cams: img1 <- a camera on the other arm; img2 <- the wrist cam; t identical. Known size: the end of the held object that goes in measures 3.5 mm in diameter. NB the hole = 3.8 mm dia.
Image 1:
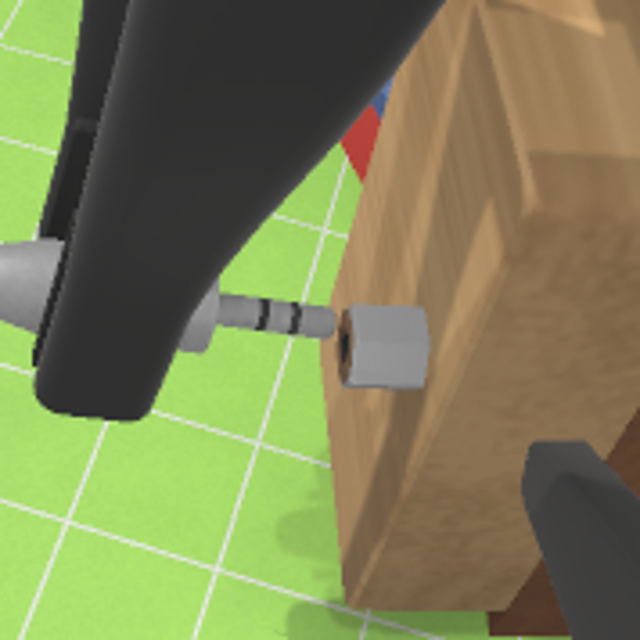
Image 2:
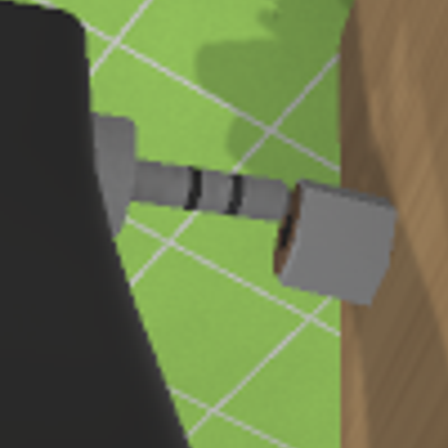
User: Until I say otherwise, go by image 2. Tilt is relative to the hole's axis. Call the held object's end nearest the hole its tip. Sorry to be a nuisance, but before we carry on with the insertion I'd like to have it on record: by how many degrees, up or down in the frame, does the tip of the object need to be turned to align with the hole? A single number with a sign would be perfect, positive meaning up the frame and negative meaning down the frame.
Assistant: -5°
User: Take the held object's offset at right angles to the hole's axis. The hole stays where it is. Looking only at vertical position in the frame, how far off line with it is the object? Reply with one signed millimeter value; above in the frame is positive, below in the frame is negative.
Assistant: +2.2 mm
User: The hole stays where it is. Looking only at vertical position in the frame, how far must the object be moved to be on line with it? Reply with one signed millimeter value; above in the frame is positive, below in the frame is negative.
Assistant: -2.2 mm
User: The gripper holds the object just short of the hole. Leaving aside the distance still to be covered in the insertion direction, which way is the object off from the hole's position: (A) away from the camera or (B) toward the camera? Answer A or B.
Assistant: B
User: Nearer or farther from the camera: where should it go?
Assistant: farther
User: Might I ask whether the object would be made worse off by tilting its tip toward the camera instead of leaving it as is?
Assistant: No
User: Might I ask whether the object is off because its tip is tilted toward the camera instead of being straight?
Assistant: No
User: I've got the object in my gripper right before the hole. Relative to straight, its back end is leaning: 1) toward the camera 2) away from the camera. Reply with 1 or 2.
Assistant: 1
